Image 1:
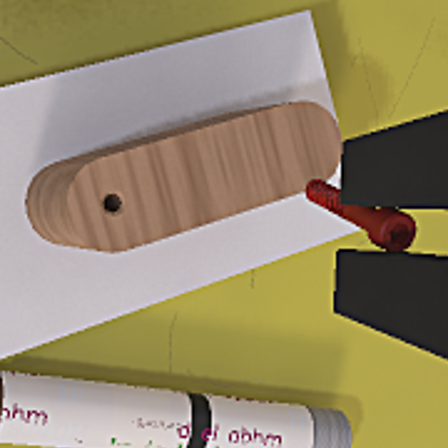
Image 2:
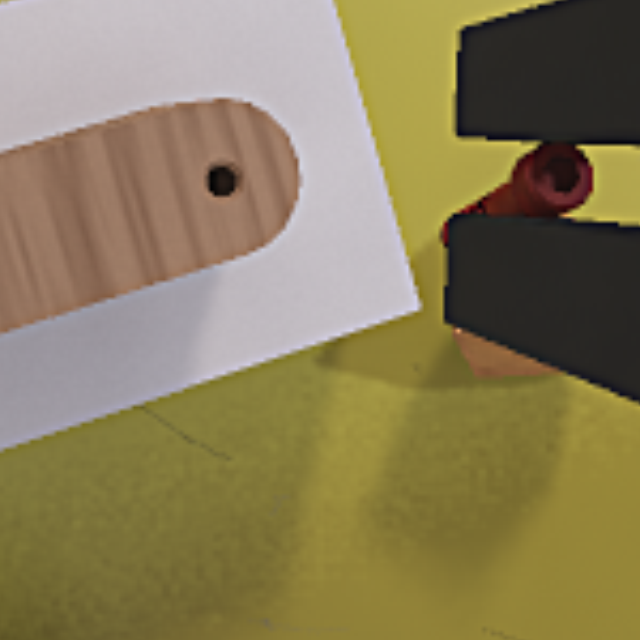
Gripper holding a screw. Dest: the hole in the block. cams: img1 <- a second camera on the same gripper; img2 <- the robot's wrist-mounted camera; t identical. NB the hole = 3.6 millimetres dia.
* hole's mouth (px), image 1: (113, 202)
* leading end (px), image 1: (315, 189)
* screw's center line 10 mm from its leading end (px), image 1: (355, 210)
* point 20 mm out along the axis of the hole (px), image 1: (150, 203)
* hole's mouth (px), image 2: (222, 181)
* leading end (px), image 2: (458, 235)
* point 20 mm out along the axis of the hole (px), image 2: (262, 186)
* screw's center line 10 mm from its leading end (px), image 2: (507, 206)
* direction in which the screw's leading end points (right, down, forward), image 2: [-0.25, 0.23, 0.94]
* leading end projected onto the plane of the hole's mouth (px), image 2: (229, 201)
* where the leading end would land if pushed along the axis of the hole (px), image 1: (109, 191)
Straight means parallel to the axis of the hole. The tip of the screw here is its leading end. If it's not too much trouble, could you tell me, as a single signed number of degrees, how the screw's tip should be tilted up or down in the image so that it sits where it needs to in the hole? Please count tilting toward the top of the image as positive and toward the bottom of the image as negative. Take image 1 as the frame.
-14°
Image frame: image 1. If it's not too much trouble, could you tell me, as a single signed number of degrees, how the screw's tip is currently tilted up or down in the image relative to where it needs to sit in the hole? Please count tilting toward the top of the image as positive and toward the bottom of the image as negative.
+14°
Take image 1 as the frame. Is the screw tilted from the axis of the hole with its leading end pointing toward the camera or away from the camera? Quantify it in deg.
away, 1 degree
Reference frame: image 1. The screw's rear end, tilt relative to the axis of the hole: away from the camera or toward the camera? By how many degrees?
toward, 1 degree
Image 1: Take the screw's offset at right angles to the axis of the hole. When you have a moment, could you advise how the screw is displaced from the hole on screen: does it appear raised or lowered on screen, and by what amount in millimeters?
Raised, 2.2 mm
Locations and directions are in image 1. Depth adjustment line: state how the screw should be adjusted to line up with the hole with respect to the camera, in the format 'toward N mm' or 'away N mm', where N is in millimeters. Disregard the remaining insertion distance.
away 0.8 mm
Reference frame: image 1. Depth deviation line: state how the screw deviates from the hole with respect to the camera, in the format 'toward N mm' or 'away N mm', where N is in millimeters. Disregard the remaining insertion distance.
toward 0.8 mm
